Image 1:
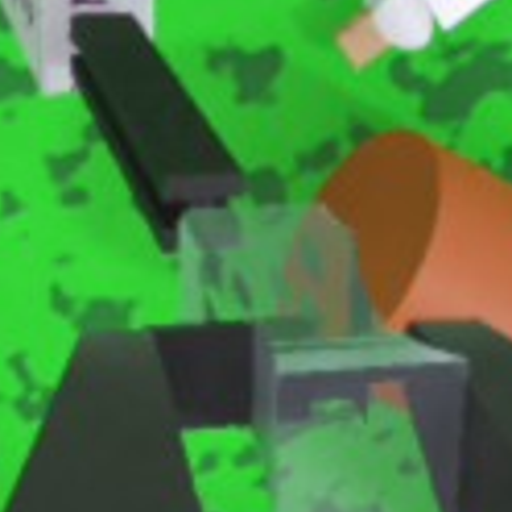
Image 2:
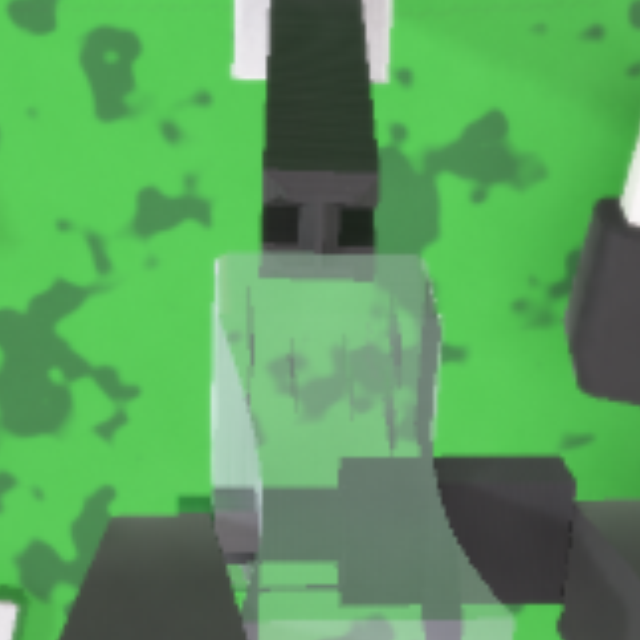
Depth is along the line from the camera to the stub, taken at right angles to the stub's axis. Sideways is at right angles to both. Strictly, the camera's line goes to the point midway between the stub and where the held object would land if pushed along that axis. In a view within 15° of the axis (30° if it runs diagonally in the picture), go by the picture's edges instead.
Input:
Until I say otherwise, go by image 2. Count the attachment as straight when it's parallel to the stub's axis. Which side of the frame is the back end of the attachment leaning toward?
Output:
Right
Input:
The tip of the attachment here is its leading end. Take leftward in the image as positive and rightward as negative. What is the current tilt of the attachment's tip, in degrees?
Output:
3°
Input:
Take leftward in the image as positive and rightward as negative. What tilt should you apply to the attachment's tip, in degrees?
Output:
-3°
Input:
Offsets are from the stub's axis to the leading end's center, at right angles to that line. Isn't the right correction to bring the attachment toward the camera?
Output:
Yes
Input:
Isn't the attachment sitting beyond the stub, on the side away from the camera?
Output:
Yes
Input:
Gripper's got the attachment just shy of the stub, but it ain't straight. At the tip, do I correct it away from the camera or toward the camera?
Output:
Away
